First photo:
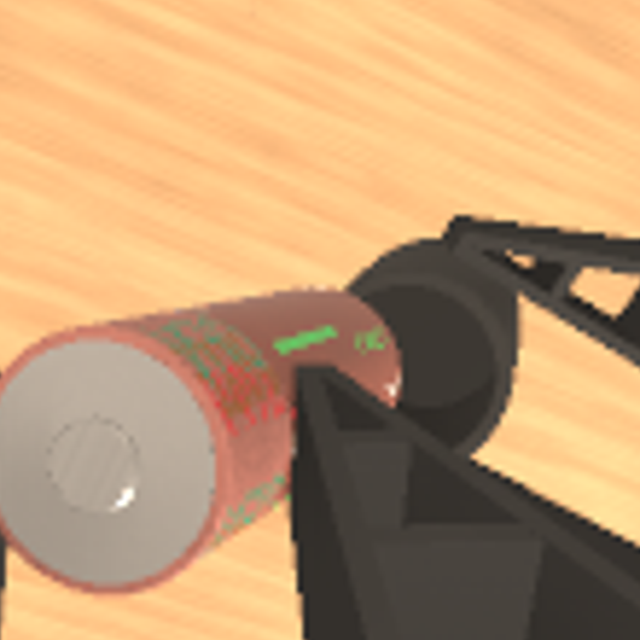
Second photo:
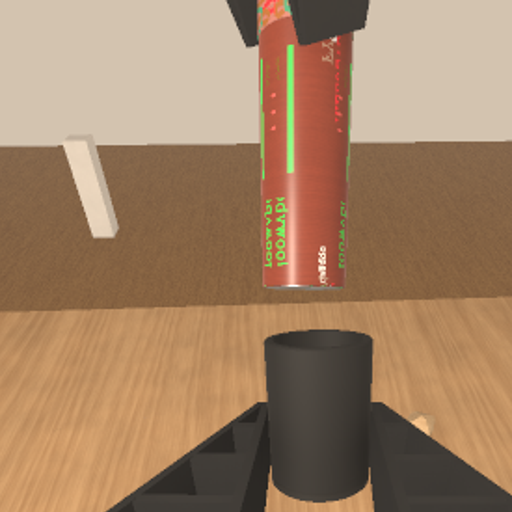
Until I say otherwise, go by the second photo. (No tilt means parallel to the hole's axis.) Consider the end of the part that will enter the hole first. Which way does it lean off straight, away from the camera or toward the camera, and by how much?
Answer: Toward the camera, 6.5°

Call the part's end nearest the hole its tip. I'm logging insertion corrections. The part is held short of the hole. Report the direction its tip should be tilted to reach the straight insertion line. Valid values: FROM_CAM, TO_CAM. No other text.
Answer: FROM_CAM

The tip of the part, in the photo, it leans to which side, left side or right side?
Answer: left

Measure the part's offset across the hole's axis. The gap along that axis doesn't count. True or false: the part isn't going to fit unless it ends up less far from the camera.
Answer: True

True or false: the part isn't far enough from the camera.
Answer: False

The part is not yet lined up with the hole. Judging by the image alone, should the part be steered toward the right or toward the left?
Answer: Toward the right

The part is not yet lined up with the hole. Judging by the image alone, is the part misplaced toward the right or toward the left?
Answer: Toward the left
